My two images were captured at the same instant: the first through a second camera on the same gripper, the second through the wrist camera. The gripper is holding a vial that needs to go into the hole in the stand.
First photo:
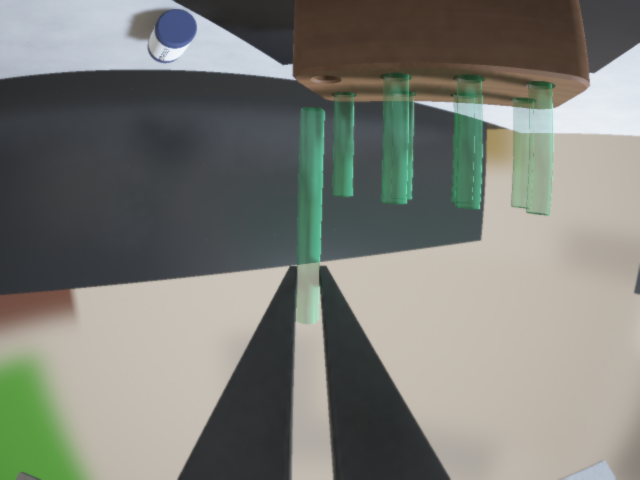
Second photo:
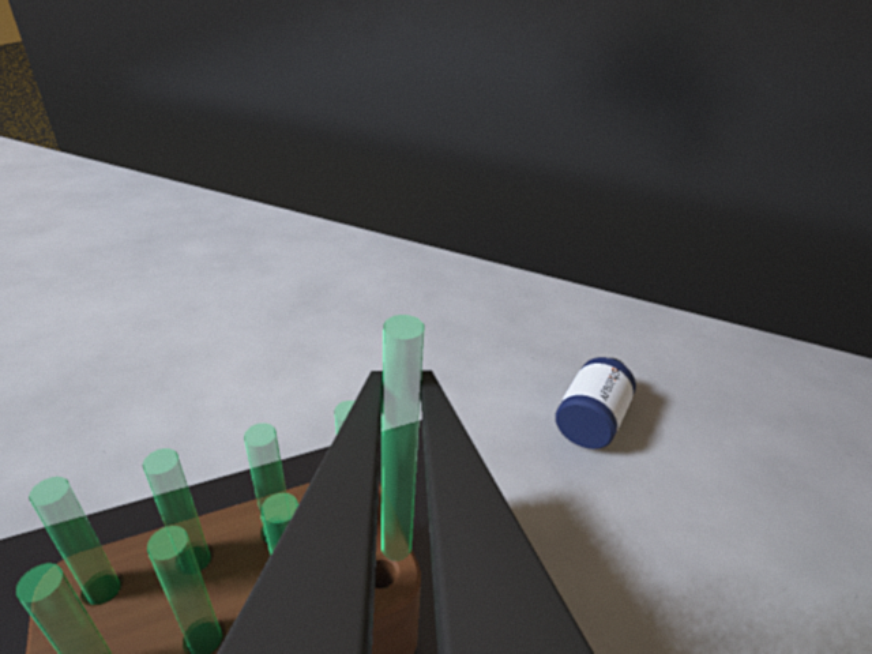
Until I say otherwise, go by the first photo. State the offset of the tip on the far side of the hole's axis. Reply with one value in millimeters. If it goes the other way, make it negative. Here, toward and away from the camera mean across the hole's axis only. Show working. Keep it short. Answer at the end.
The first photo: tip at (312, 109), hole at (325, 79)
The second photo: tip at (396, 548), hole at (380, 571)
Let g be the gap along the axis, d the offset away from the first photo's camera, and s the offset to the right in the first photo
s ≈ -4.5 mm
In the first photo it looks 10.6 mm out along the axis: 0.96 g + 0.27 d = 10.6
In the second photo it looks 5.8 mm out along the axis: 0.51 g + 0.86 d = 5.8
Solving: g = 11.0 mm, d = 0.2 mm
So: 0.2
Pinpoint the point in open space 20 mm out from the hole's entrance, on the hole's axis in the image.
(325, 134)
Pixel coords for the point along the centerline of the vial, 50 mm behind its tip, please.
(308, 249)
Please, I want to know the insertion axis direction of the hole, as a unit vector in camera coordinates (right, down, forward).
[0.02, -0.98, -0.19]
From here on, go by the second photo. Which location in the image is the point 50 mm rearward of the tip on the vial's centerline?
(400, 423)
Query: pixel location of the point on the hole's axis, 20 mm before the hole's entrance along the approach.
(380, 531)
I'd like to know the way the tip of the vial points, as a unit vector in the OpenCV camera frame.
[-0.05, 0.80, 0.59]
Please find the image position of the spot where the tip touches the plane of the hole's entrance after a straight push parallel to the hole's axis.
(396, 570)
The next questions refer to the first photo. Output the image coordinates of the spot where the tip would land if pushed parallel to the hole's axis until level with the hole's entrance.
(313, 79)
